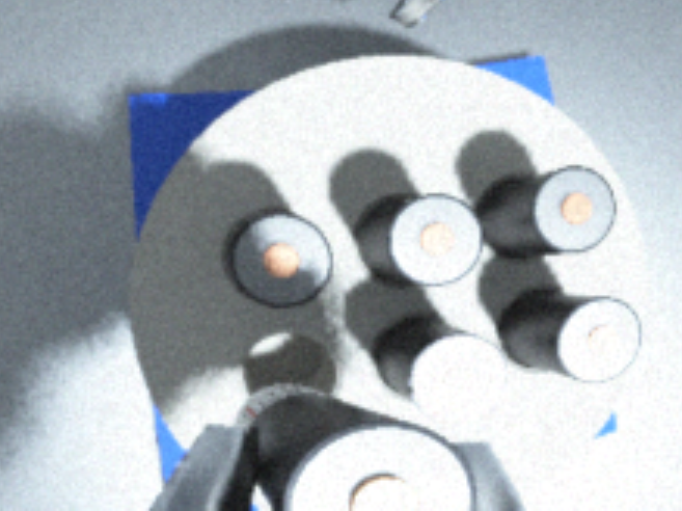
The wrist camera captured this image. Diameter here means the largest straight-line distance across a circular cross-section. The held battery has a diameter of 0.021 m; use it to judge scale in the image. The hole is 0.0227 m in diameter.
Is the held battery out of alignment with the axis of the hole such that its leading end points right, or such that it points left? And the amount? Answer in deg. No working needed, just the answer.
5° left
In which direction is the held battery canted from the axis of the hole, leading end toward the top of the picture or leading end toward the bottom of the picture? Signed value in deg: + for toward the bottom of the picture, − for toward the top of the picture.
7
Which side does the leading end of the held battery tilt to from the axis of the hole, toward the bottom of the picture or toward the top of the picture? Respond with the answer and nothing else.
down
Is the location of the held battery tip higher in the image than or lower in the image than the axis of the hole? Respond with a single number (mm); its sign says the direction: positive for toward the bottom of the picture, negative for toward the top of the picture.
4.7
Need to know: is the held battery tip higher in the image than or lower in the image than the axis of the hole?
lower
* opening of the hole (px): (290, 376)
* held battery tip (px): (288, 432)
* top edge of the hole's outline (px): (290, 334)
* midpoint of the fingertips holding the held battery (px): (345, 456)
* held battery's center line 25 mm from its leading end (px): (310, 450)
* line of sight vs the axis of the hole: 11°
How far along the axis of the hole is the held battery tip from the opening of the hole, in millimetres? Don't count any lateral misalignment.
Unclear when looking along the axis: roughly 27 to 48 mm. A look from the side would help.
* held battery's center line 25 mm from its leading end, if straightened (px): (297, 467)
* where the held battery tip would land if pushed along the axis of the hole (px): (277, 393)
